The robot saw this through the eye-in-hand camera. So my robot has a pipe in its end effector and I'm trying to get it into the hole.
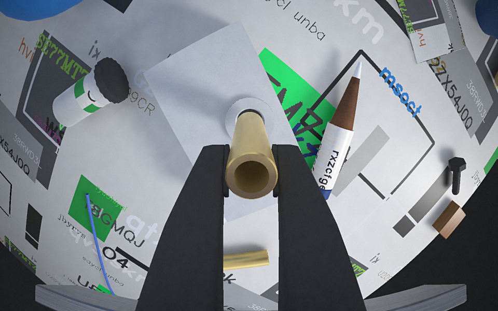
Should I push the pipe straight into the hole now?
Yes. It's lined up and straight, so slide it straight in.

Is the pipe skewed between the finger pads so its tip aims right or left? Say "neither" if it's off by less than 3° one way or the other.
neither
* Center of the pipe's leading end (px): [249, 125]
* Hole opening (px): [249, 122]
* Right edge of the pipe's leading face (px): [263, 125]
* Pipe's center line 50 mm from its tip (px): [251, 167]
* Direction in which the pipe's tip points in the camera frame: [0.01, -0.34, 0.94]
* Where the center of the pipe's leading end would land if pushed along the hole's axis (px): [249, 122]
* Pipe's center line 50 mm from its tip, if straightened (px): [249, 166]
